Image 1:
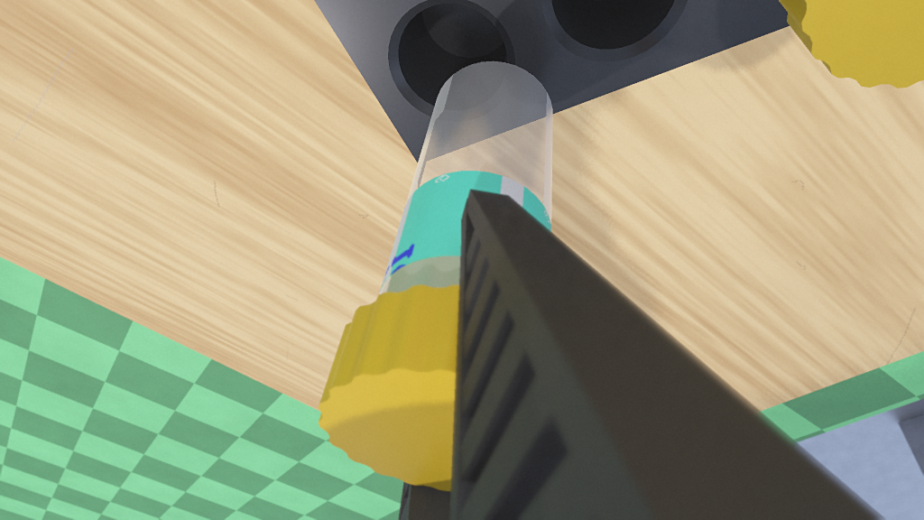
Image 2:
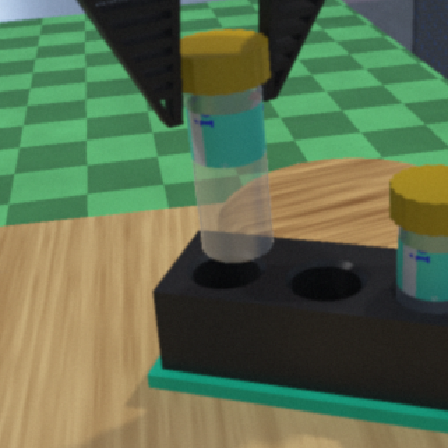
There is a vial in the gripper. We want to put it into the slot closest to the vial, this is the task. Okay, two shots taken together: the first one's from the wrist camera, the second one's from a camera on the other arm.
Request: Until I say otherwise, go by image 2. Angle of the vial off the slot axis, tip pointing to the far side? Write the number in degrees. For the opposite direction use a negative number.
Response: 2
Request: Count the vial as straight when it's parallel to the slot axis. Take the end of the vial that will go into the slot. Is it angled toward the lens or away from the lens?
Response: Away from the lens
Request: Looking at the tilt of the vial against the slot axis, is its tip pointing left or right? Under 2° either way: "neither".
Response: neither
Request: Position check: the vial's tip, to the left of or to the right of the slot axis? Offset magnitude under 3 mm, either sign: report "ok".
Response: Right
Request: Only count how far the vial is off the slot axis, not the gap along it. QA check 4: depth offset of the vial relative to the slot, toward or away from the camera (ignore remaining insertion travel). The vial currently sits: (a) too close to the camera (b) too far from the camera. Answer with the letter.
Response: a
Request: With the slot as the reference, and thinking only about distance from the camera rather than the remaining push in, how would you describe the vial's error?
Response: Closer to the camera than the target
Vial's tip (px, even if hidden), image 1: (493, 114)
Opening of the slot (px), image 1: (451, 64)
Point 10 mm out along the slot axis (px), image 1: (444, 84)
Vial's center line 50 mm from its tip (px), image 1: (467, 290)
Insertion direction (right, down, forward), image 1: [0.13, -0.69, 0.72]
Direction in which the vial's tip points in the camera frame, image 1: [0.12, -0.72, 0.69]
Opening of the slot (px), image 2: (226, 268)
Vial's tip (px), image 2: (238, 245)
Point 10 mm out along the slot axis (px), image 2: (224, 245)
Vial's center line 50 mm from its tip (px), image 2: (225, 115)
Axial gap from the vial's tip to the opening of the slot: 15.3 mm
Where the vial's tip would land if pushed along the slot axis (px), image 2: (240, 282)
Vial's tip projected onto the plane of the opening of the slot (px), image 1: (499, 82)
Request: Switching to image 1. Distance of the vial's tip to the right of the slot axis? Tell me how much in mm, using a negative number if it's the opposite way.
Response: 11.9
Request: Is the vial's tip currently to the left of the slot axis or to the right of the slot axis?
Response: Right
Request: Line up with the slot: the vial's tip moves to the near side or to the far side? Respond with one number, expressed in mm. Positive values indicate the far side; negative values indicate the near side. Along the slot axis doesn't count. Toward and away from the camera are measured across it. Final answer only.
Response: -1.2
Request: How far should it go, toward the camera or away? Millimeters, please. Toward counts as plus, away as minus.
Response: +1.2 mm
